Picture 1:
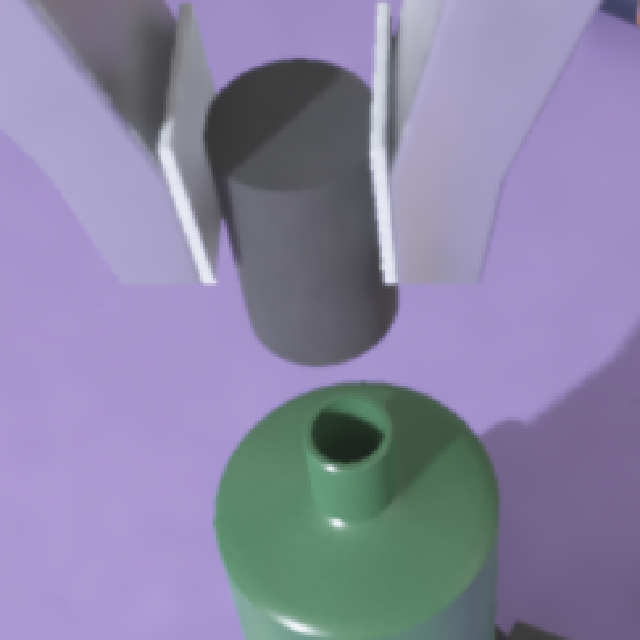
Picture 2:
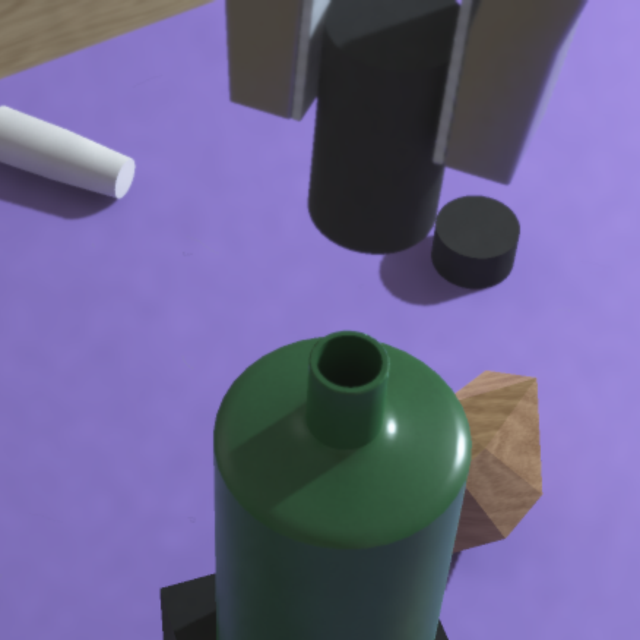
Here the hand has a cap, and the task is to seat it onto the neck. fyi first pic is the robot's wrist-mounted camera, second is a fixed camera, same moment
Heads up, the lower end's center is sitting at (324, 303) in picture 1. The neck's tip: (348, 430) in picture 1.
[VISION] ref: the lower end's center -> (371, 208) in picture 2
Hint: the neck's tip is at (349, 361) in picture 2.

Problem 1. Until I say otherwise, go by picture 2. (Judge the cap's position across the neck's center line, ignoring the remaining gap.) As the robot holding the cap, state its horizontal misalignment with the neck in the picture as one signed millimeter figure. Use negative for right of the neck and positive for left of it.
-1.1 mm
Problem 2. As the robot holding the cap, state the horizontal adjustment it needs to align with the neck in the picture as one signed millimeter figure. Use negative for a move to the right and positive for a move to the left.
+1.1 mm
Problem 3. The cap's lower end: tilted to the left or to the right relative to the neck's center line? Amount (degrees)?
Left, 2°
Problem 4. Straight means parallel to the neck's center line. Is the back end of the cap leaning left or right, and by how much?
Right, 2°
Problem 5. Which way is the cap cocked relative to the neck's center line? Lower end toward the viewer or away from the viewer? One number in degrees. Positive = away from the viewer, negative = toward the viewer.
-1
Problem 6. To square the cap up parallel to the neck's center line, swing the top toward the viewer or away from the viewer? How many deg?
Toward, 1°
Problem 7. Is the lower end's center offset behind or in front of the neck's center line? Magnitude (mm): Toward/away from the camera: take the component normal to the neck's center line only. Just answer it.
Behind, 1.5 mm
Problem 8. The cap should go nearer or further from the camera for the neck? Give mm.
Nearer, 1.5 mm.
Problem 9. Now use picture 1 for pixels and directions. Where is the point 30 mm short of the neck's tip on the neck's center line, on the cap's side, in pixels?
(330, 290)
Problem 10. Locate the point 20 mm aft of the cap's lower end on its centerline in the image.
(303, 189)
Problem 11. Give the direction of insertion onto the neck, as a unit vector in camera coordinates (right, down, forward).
[0.00, 0.65, 0.76]
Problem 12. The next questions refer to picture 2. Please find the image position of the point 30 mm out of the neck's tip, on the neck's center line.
(362, 216)
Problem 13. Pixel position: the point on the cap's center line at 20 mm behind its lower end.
(388, 89)
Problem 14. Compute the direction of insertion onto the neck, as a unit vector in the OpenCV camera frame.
[-0.02, 0.61, 0.79]
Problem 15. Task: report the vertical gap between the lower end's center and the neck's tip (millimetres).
30.0 mm
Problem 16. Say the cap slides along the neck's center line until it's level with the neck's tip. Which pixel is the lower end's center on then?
(357, 353)
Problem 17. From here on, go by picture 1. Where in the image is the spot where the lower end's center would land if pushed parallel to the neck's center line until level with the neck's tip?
(342, 443)
